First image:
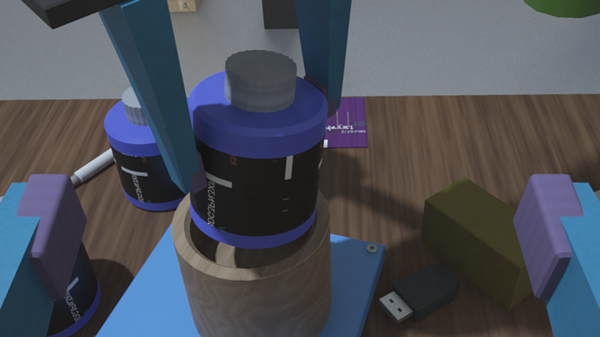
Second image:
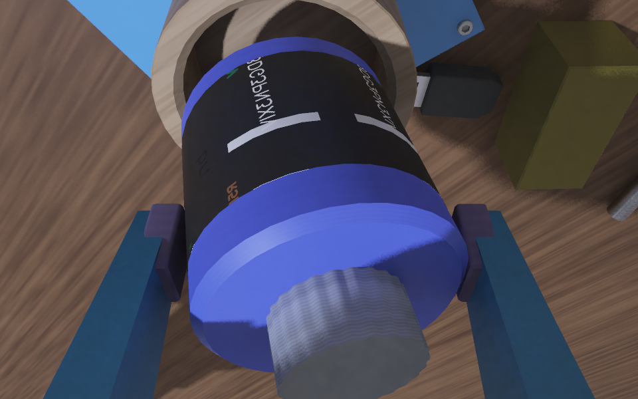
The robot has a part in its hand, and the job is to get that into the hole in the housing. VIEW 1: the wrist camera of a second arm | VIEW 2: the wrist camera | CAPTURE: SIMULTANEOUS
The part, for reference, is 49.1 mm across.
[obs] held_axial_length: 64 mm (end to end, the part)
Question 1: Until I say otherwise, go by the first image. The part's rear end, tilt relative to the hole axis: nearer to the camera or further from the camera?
Further
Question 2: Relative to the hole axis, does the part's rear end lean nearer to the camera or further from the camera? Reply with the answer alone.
Further
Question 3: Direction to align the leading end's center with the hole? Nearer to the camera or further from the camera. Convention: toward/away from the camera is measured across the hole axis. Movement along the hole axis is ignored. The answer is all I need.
Further
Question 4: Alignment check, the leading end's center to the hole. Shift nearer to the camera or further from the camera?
Further
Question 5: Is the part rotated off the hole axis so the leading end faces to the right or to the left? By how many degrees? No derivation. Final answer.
Left, 8°
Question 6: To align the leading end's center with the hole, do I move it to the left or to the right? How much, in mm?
Left, 1 mm
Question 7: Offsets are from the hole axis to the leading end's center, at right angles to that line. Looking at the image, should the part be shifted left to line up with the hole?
Yes
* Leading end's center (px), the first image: (252, 211)
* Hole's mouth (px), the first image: (250, 217)
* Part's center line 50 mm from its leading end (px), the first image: (259, 99)
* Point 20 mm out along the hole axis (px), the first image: (245, 181)
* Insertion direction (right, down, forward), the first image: [0.05, 0.76, 0.65]
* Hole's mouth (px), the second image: (286, 102)
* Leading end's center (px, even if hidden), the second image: (286, 127)
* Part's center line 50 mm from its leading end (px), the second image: (334, 302)
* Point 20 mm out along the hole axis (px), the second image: (286, 157)
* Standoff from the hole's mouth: 6 mm
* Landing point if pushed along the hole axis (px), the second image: (286, 111)
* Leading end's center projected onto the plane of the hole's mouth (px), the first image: (254, 221)
